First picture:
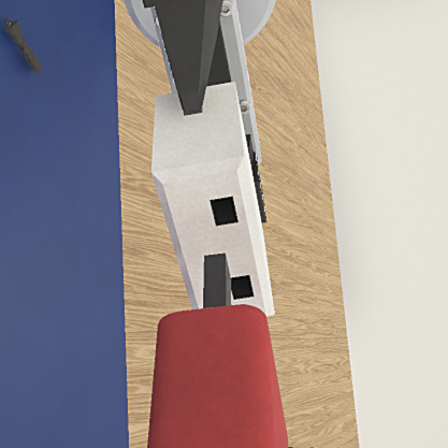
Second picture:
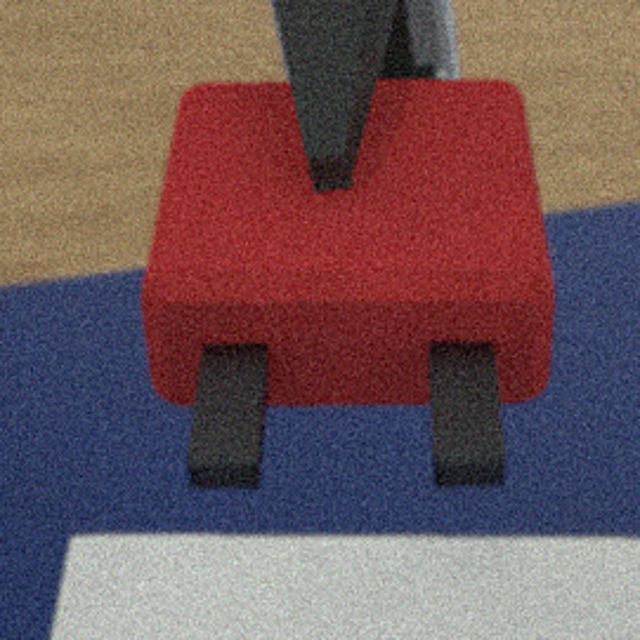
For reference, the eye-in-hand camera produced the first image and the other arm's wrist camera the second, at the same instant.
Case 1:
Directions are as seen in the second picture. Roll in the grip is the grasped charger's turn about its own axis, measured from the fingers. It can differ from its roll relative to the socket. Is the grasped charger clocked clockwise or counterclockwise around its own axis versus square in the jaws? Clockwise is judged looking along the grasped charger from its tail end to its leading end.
counterclockwise

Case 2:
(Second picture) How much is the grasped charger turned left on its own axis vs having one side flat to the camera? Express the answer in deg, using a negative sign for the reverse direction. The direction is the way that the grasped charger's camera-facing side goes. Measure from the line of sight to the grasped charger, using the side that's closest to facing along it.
2

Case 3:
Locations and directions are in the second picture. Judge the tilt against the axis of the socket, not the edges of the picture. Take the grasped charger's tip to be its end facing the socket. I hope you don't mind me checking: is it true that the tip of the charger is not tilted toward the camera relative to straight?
No

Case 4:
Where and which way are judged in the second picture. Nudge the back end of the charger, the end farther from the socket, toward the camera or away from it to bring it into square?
Toward the camera

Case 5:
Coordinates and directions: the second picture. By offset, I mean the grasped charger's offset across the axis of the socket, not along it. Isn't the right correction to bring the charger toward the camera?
Yes
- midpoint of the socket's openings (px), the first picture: (233, 251)
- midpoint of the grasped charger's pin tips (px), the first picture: (226, 304)
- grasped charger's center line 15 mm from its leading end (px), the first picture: (227, 366)
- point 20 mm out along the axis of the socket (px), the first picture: (239, 324)
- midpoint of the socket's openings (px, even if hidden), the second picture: (369, 569)
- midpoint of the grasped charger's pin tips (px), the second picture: (346, 476)
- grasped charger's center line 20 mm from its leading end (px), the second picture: (349, 334)
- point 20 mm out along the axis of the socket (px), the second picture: (369, 398)
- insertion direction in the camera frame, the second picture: [-0.01, 0.62, -0.78]
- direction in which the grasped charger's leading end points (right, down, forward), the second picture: [-0.01, 0.59, -0.81]
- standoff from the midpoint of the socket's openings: 13 mm
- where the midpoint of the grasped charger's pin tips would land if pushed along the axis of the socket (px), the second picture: (344, 588)
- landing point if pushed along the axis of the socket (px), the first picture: (223, 259)

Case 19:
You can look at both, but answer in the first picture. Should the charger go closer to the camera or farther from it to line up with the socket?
Closer

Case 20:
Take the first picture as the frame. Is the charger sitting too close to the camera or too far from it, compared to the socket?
Too far
